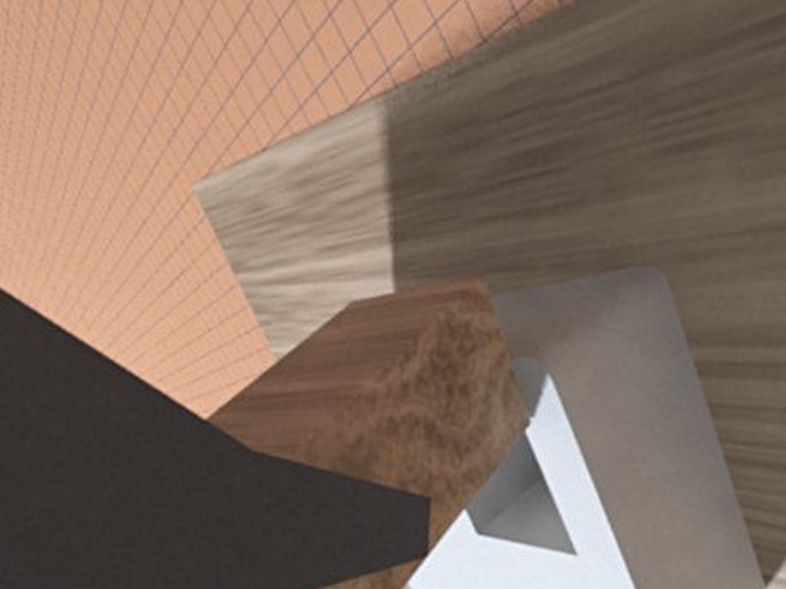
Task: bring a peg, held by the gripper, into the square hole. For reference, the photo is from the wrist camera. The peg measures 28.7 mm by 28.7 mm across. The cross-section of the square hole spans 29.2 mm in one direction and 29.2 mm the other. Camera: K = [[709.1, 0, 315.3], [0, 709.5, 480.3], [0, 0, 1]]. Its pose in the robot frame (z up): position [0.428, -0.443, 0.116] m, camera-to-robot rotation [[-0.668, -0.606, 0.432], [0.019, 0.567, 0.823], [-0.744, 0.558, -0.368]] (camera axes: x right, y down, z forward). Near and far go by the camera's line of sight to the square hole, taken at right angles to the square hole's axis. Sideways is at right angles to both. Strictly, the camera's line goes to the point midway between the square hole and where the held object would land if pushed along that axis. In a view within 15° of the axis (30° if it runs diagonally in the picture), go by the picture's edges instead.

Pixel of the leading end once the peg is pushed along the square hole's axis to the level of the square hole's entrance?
[453, 349]
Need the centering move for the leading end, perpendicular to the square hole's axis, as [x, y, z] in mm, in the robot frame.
[-17.6, 27.5, 0.0]
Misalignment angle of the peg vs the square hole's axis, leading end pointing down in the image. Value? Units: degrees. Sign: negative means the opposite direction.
-7.8
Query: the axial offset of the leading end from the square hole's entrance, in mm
3.6
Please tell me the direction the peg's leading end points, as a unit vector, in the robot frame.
[0.20, 0.13, -0.97]
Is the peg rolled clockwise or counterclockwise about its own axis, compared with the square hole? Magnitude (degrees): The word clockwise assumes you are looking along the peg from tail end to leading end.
6.3 deg clockwise
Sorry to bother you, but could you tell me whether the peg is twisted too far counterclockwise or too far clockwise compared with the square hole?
Clockwise
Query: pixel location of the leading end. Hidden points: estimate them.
[440, 358]
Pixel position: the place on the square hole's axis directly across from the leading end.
[487, 498]
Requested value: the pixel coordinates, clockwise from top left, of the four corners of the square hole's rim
[426, 428], [525, 430], [578, 556], [477, 534]
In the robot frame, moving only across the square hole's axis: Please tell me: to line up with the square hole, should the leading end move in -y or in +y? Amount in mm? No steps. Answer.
27.5 mm +y
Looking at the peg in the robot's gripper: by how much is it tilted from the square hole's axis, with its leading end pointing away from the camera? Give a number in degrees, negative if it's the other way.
11.4
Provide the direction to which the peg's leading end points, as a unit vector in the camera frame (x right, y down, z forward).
[0.59, -0.59, 0.55]
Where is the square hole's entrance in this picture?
[498, 488]
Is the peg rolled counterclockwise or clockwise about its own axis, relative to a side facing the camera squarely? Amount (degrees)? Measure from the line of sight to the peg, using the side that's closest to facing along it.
31.0 deg clockwise
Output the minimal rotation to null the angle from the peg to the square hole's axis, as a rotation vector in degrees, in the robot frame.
[-7, 12, 0]
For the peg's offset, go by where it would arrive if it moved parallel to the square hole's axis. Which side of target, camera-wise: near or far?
Near.
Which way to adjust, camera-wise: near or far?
Far.
